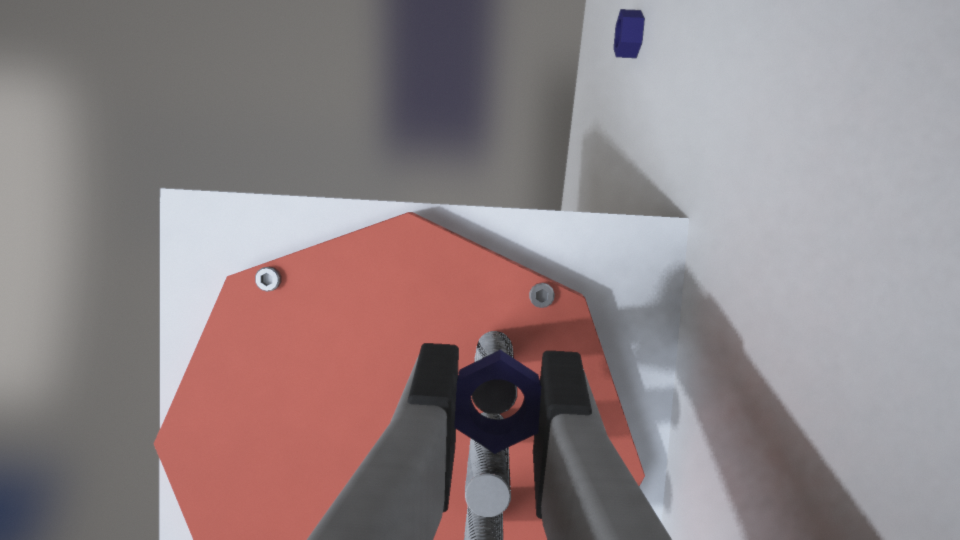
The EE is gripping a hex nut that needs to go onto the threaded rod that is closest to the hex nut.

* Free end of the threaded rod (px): (494, 392)
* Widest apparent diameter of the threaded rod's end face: 46 px
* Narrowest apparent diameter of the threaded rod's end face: 45 px
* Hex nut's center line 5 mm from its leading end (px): (497, 401)
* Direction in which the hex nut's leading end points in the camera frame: [0.03, -0.10, 0.99]
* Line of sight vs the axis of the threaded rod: 17.3 degrees
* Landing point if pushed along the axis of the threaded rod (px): (497, 391)
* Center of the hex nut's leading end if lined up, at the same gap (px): (493, 394)
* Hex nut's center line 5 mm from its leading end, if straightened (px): (497, 401)
